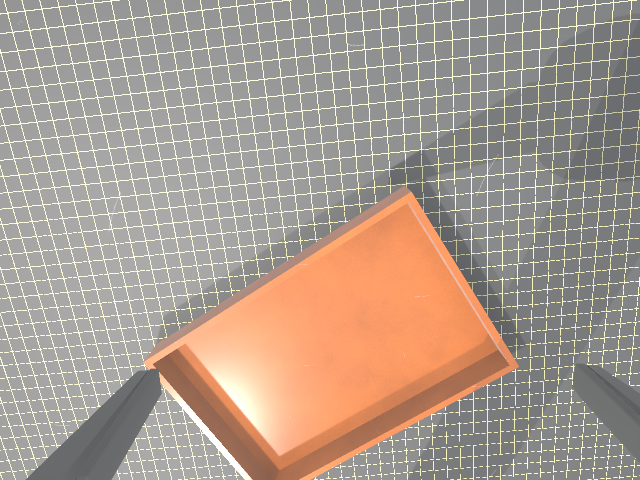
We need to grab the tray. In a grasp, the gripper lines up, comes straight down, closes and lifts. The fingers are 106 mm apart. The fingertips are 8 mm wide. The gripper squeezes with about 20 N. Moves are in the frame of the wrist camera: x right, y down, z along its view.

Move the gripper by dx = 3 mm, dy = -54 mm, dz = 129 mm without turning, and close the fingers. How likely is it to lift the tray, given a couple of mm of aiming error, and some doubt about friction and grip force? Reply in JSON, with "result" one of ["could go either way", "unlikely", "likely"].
{"result": "unlikely"}

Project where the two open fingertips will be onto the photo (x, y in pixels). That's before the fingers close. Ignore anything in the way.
(251, 207) and (443, 204)

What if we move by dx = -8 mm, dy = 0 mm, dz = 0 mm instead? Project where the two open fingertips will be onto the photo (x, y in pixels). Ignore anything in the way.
(131, 381) and (543, 376)

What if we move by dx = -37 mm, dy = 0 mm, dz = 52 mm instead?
(113, 336) and (395, 332)

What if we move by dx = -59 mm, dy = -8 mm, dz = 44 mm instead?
(42, 317) and (336, 313)

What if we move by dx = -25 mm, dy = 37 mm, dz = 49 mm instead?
(141, 437) and (427, 434)

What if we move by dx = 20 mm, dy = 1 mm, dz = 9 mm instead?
(243, 373) and (625, 368)

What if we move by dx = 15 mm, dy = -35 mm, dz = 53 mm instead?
(252, 243) and (532, 239)

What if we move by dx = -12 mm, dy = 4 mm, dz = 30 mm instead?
(156, 364) and (481, 360)
